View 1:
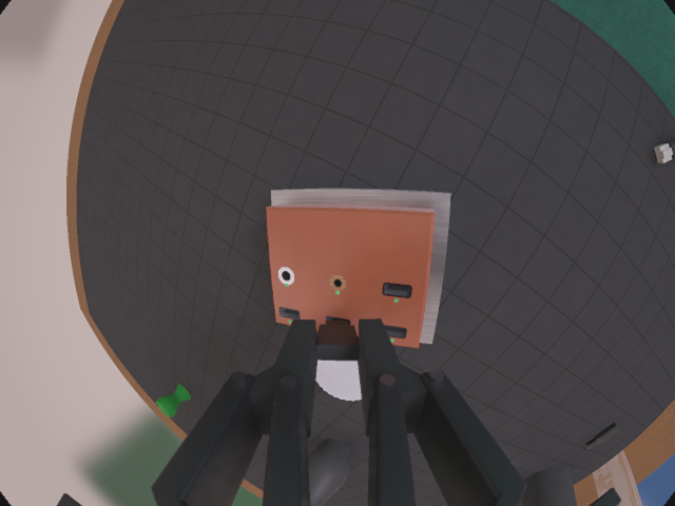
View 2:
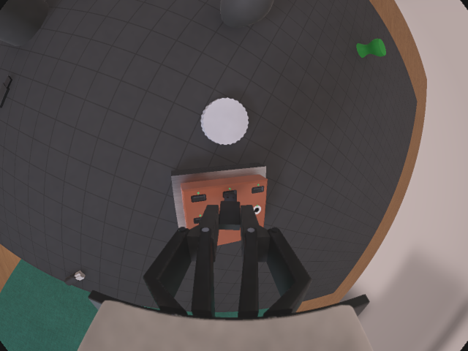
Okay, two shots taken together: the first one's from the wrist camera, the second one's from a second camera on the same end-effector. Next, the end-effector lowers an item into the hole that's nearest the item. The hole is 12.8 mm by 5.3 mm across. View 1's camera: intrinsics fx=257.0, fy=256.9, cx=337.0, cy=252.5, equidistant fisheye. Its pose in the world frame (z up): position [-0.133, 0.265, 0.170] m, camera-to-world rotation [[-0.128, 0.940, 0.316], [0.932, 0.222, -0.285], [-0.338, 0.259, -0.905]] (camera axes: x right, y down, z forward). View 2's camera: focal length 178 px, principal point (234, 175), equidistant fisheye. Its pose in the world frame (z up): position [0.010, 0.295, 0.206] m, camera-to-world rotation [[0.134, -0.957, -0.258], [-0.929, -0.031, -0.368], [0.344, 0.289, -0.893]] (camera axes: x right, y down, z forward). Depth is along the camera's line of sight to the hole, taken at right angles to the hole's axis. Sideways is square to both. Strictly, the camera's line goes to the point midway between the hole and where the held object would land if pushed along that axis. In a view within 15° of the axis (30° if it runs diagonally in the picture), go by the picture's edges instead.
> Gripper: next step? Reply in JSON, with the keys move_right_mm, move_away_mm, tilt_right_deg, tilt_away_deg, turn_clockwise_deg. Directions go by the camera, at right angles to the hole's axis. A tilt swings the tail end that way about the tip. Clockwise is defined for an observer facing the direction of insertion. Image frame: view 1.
{"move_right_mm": 0.3, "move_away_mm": 0.7, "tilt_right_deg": -10, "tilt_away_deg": 23, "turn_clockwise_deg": 0}
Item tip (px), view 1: (336, 324)
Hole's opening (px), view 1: (337, 323)
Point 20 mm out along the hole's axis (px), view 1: (324, 342)
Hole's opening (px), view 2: (229, 193)
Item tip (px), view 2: (230, 195)
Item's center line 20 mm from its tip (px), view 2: (230, 209)
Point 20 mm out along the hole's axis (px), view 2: (237, 202)
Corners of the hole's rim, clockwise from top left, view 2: (223, 192), (235, 190), (235, 195), (223, 197)
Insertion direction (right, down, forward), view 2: [-0.34, -0.29, 0.89]
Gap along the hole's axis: 2.6 mm
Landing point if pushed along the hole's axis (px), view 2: (229, 194)
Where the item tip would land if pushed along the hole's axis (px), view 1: (338, 321)
